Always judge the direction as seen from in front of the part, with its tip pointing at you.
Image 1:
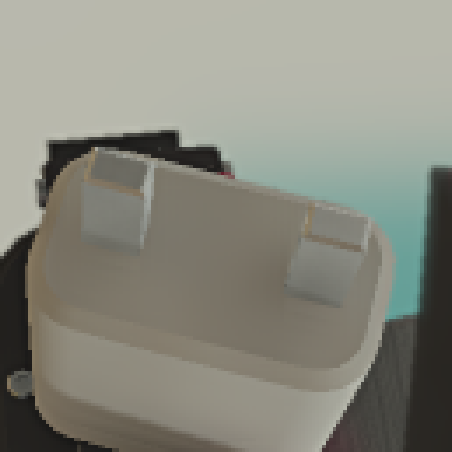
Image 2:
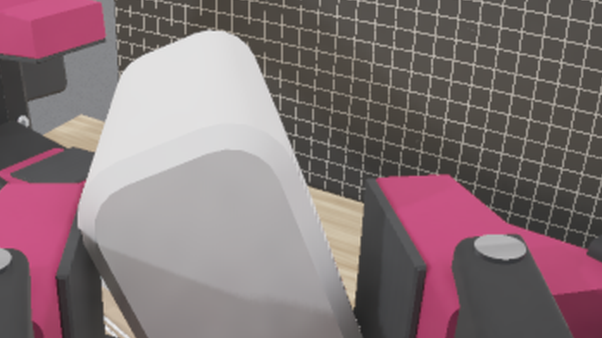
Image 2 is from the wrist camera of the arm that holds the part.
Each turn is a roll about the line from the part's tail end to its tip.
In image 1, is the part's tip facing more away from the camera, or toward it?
Toward
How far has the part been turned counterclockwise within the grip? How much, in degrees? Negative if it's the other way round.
-22
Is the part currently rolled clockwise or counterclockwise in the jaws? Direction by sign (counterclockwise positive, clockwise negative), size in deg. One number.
-22
